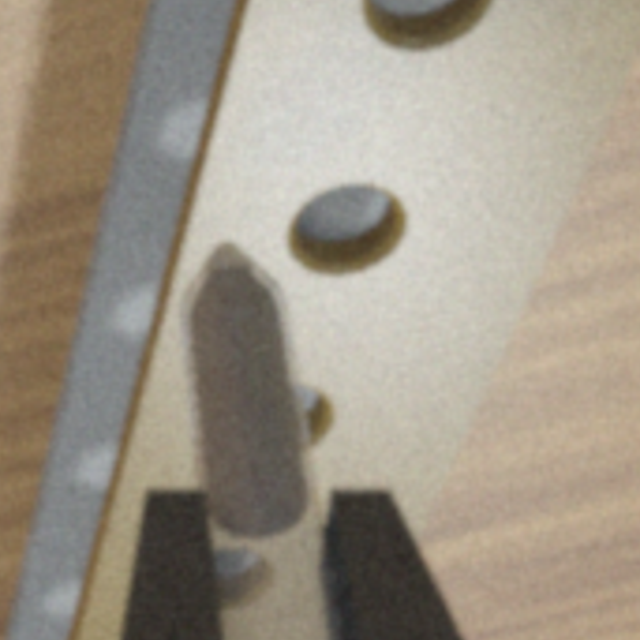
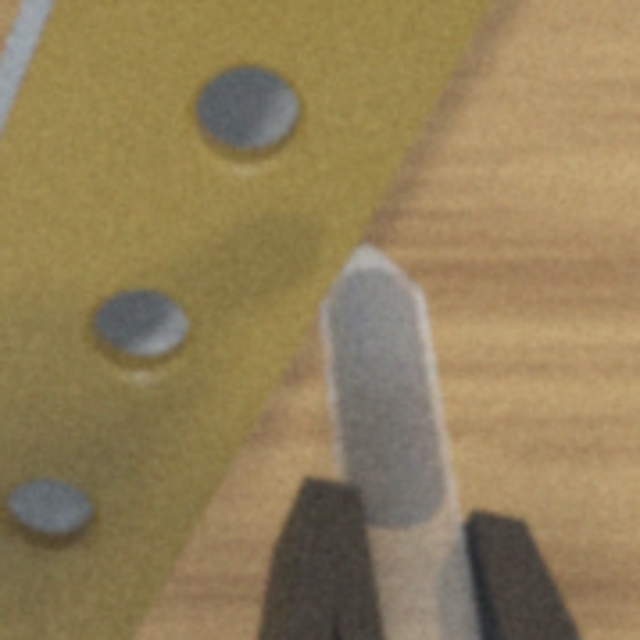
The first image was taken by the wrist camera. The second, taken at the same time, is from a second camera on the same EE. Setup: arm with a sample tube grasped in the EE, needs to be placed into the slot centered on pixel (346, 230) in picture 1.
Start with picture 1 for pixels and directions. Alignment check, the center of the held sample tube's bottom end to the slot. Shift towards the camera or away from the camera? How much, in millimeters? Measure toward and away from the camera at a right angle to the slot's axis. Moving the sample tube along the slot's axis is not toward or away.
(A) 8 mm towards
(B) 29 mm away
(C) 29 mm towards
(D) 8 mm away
D
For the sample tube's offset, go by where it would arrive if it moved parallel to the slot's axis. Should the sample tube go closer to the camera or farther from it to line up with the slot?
Farther
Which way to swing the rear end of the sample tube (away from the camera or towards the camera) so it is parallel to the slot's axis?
Away
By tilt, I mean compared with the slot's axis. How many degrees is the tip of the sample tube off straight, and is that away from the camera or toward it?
6°, away from the camera
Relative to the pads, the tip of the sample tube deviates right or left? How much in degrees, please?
0 deg
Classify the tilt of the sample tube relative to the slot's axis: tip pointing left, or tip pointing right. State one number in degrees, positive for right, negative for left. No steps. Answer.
2
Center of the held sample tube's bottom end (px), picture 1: [225, 252]
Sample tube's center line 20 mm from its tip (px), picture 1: [246, 412]
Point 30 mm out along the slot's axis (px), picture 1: [417, 489]
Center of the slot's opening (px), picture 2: [246, 121]
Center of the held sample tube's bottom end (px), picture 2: [365, 255]
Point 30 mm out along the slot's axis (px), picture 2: [243, 303]
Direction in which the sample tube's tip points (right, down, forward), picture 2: [0.00, -0.70, 0.72]
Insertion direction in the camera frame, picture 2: [0.04, -0.62, 0.78]
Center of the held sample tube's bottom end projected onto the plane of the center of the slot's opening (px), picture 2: [361, 210]
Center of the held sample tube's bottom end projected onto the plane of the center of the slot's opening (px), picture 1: [212, 188]
